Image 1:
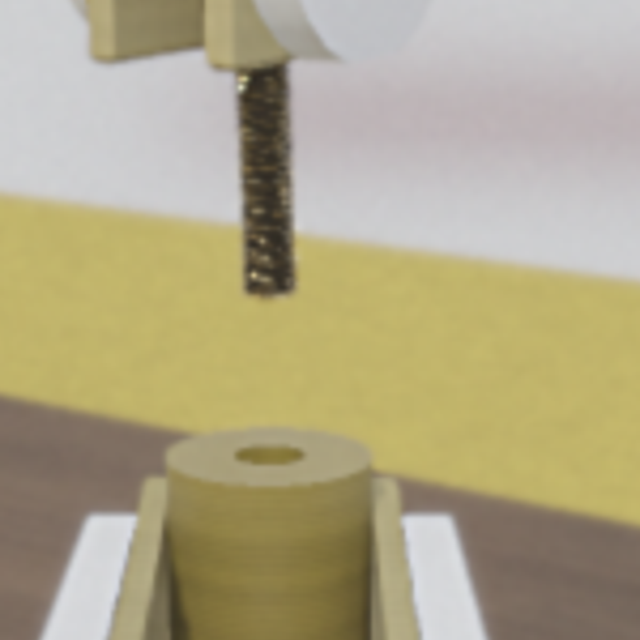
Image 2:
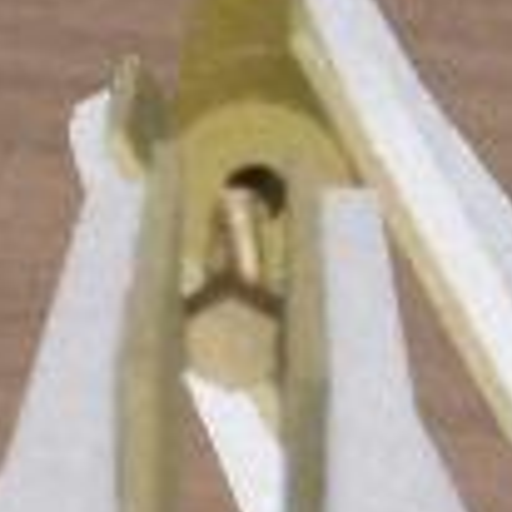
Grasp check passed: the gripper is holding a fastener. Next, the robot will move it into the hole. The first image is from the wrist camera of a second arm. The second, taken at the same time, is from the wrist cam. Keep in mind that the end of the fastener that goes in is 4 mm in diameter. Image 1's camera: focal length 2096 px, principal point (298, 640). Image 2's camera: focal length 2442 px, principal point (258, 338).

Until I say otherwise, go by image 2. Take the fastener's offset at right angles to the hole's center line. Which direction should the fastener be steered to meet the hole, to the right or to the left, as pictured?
It should be steered to the right.
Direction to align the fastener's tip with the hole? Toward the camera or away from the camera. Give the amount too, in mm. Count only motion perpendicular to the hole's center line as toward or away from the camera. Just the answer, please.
Away, 2 mm
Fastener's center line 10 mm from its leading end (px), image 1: (264, 140)
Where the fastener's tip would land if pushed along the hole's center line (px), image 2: (240, 166)
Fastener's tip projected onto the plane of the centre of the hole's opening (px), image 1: (270, 445)
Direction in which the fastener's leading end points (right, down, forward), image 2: [0.01, -0.42, 0.91]
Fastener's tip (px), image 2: (237, 212)
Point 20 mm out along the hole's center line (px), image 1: (267, 151)
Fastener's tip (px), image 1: (270, 293)
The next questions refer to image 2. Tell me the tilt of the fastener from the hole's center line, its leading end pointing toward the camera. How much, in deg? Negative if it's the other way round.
3.4
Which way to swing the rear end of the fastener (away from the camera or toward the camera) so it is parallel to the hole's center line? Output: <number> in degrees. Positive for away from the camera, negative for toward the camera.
-3.4
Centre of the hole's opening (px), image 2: (255, 194)
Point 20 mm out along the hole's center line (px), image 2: (252, 290)
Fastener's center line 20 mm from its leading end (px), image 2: (232, 335)
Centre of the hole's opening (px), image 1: (269, 455)
